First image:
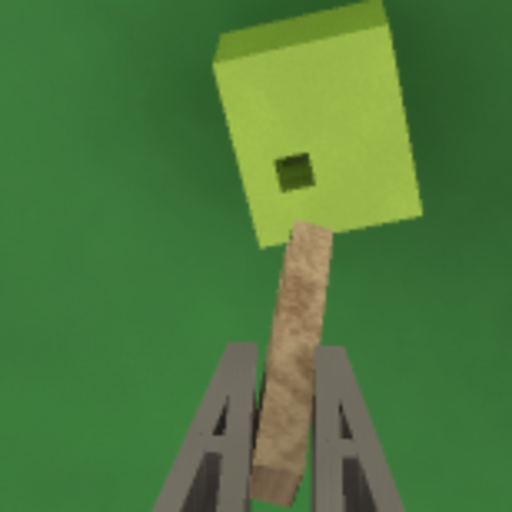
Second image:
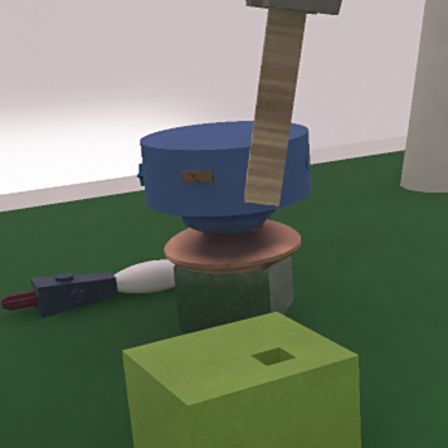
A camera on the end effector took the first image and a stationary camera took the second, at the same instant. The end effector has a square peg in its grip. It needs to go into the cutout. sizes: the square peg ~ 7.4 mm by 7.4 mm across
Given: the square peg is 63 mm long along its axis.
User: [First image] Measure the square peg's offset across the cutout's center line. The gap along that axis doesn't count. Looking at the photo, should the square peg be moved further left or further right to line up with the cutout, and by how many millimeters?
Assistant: Further left, 3.1 mm

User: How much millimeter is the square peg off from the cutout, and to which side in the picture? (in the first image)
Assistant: 3.1 mm to the right

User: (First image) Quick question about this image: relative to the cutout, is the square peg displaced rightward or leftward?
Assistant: It's displaced rightward.

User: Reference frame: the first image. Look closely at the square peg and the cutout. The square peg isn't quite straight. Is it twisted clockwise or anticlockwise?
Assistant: clockwise

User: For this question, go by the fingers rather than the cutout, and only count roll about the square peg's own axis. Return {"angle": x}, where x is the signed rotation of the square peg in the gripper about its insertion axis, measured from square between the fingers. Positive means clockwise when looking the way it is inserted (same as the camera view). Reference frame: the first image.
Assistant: {"angle": 13}

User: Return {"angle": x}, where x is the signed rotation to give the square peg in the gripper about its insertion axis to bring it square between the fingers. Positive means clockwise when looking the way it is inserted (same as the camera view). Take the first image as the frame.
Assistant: {"angle": -13}

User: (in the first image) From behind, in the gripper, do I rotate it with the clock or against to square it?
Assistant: against

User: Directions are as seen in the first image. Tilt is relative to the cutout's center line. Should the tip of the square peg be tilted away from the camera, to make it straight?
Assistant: Yes

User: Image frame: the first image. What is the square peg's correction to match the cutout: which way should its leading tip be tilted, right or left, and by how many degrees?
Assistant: Left, 5 degrees
